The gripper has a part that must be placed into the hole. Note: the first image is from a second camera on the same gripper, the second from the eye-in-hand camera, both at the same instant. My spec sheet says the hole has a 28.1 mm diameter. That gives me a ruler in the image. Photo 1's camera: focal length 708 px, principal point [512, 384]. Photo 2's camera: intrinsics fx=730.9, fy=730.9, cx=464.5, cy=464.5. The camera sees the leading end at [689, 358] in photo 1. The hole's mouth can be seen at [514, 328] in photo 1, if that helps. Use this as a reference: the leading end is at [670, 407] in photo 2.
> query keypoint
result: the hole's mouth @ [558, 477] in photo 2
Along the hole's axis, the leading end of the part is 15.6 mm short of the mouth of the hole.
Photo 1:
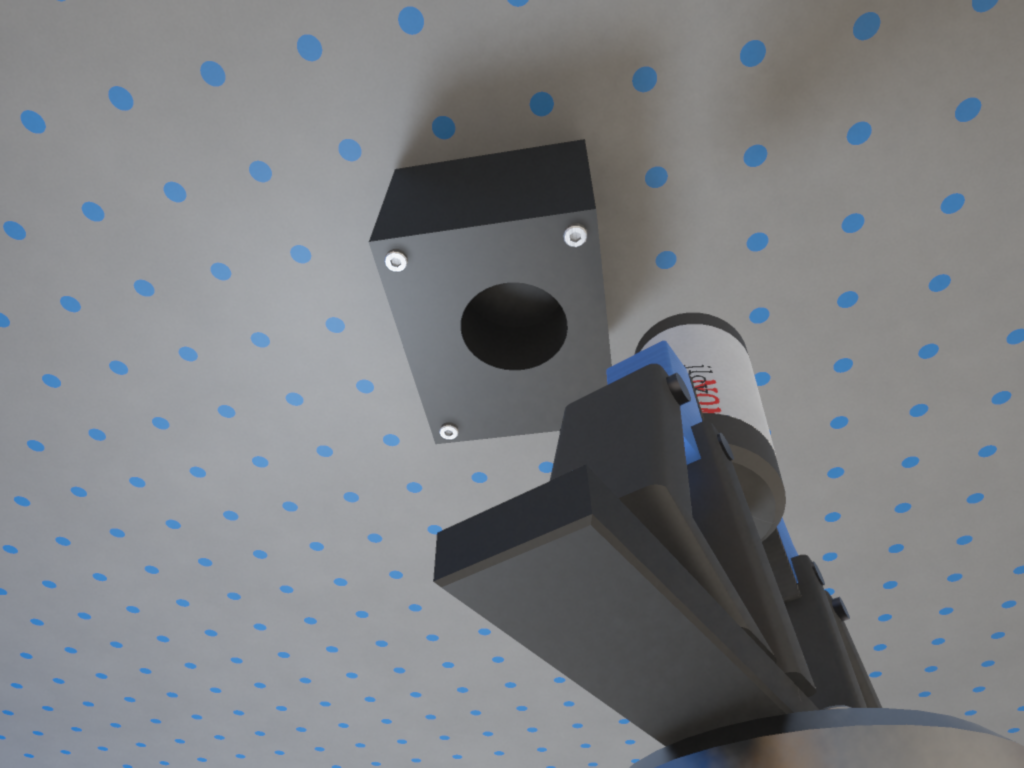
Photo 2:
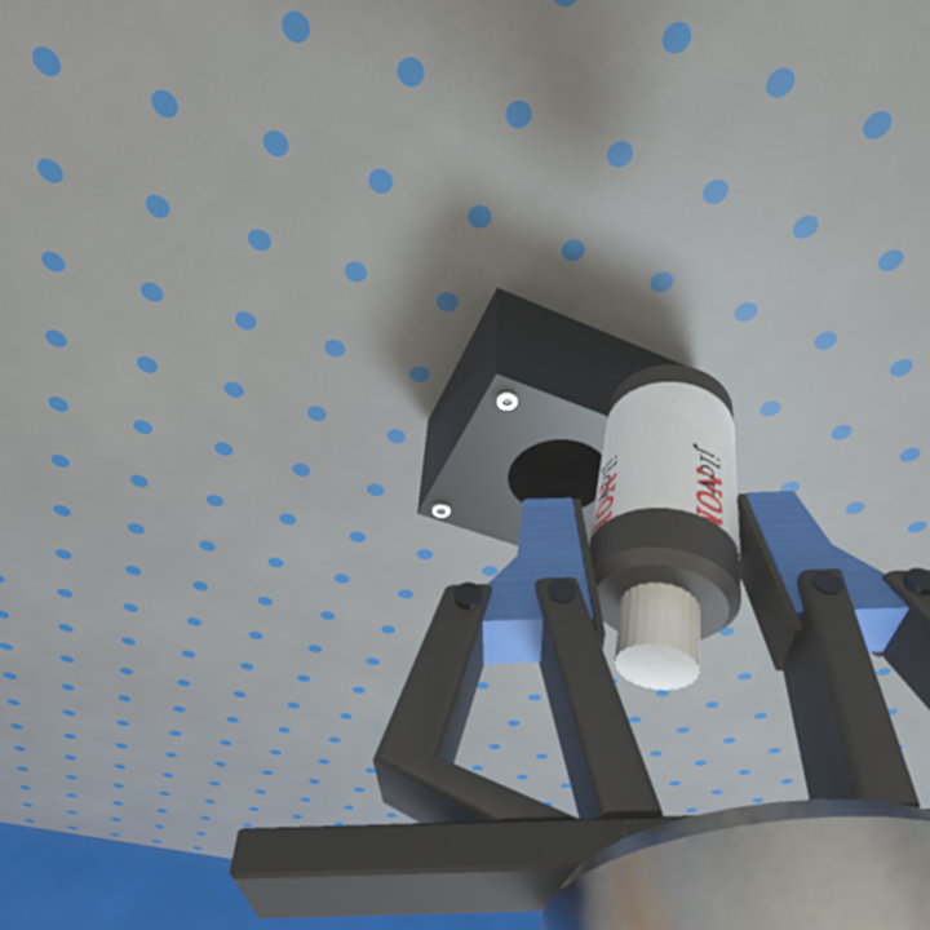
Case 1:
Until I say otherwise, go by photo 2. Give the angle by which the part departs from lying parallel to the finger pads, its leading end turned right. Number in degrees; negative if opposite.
14
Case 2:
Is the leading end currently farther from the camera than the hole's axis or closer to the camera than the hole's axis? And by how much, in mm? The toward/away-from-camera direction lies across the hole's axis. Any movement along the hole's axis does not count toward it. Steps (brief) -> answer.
Photo 2: leading end at [670, 407], hole at [558, 477]
Photo 1: leading end at [689, 358], hole at [514, 328]
Let g be the gap along the axis, d the offset away from photo 2's camera, and s the offset to the right in photo 2
s ≈ 29.5 mm
In photo 2 it looks -13.6 mm out along the axis: 0.69 g + 0.72 d - 0.08 s = -13.6
In photo 1 it looks 42.4 mm across the axis (right is positive): -0.66 d + 0.75 s = 42.4
Solving: g = 15.8 mm, d = -30.7 mm
Answer: 30.7 mm closer
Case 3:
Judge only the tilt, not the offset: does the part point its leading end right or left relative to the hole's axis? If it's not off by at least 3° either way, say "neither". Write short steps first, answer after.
Leading end at [670, 407]
50 mm back along its center line: [660, 584]
If it were straight, that would be at [719, 584]
The difference has a component of 57.7 px left
At about 5.89 px/mm, that's 57.7 / 5.89 = 9.8 mm
Its rear end leans asin(9.8 / 50) = 11° that way, so its leading end points right
Answer: right
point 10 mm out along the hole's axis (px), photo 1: [513, 351]
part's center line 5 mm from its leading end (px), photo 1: [690, 369]
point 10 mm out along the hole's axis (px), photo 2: [560, 503]
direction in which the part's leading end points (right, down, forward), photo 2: [0.23, -0.68, 0.70]
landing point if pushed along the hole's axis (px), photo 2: [658, 368]
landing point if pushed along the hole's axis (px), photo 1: [678, 321]
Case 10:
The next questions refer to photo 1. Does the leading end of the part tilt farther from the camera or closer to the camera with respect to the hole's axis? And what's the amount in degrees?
10° farther
